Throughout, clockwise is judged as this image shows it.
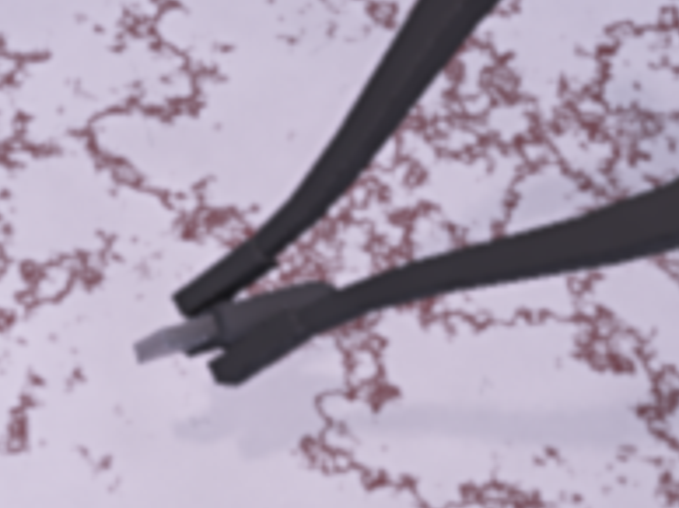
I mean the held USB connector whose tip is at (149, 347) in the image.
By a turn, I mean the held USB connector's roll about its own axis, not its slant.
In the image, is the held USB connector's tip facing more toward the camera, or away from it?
toward

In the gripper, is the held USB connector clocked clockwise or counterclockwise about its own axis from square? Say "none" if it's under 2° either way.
clockwise
